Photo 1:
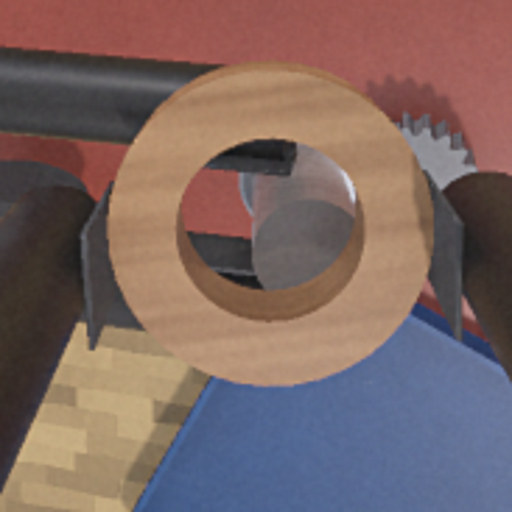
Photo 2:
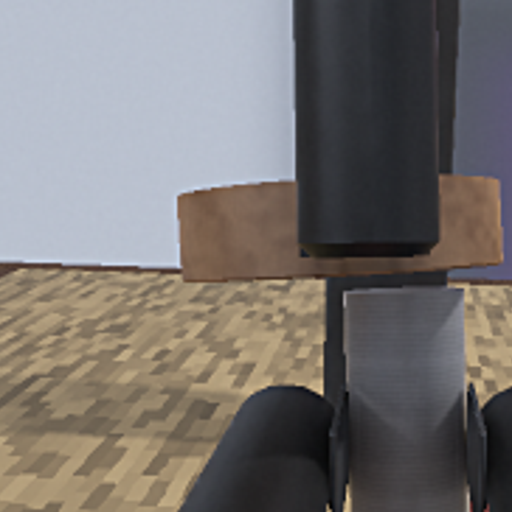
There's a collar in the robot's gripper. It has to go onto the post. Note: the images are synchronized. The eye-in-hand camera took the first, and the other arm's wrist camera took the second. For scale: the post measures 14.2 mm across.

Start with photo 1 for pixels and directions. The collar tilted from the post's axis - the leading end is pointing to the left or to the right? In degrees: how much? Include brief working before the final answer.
Leading end at x=268, y=207
10 mm back along its center line: x=270, y=233
If it were straight, that would be at x=269, y=236
The difference has a component of 0.9 px to the right
At about 9.3 px/mm, that's 0.9 / 9.3 = 0.1 mm
Its tail end leans asin(0.1 / 10) = 1° that way, so its leading end points to the left
Final answer: Left, 1°
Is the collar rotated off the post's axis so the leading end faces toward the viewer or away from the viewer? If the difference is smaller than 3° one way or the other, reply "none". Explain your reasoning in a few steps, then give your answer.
If it were straight, the collar would be seen about 18° from end-on
It's seen about 16° from end-on
Its tail end leans 18 - 16 = 2° toward the viewer, so its leading end points away from the viewer
Final answer: none
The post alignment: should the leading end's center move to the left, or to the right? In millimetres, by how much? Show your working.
Leading end at x=268, y=207, post at x=309, y=254
Gap along the axis ≈ 2.4 mm
Pushed straight on, it lands at x=268, y=200
Its miss has a component of 35.7 px to the left
Scale that way ≈ 8.21 px/mm
Offset = 35.7 / 8.21 = 4.3 mm
Final answer: Right, 4.3 mm
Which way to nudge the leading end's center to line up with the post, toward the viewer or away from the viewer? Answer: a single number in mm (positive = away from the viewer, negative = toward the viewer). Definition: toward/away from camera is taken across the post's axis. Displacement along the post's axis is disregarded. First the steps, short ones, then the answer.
Photo 1: leading end at x=268, y=207, post at x=309, y=254
Photo 2: leading end at x=344, y=272, post at x=403, y=290
Let g be the gap along the axis, d the offset away from photo 1's camera, and s the offset to the right in photo 1
s ≈ -4.3 mm
In photo 1 it looks -6.2 mm out along the axis: 0.36 g + 0.93 d + 0.05 s = -6.2
In photo 2 it looks 2.2 mm out along the axis: 1.0 g + 0.01 d + 0.05 s = 2.2
Solving: g = 2.5 mm, d = -7.4 mm
Final answer: 7.4
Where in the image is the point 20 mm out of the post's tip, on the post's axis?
x=321, y=327
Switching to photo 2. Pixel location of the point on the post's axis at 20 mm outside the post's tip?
x=398, y=121
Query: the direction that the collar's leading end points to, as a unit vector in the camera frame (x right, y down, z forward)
[0.05, 1.00, 0.01]
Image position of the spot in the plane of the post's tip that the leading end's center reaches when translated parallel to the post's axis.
x=345, y=294
